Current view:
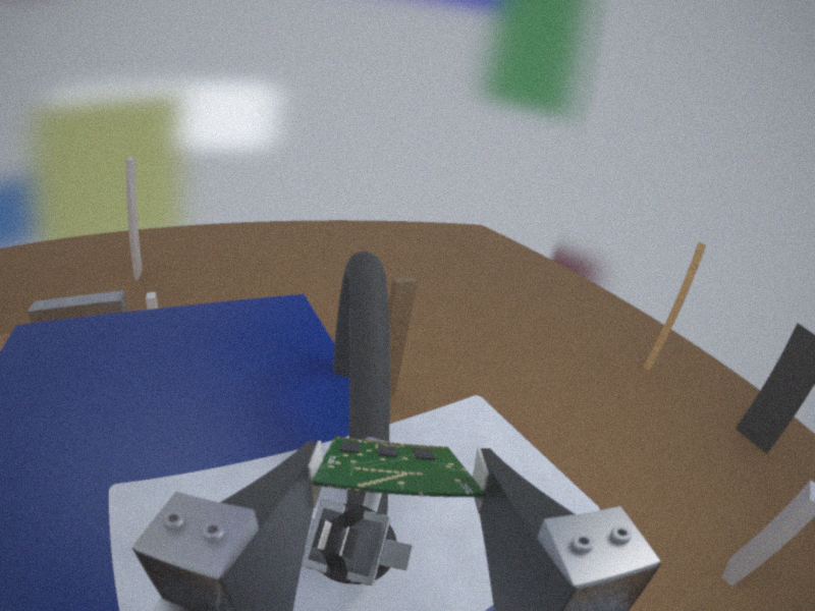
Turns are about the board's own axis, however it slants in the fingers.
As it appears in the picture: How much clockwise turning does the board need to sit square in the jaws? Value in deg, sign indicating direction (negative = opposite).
-4
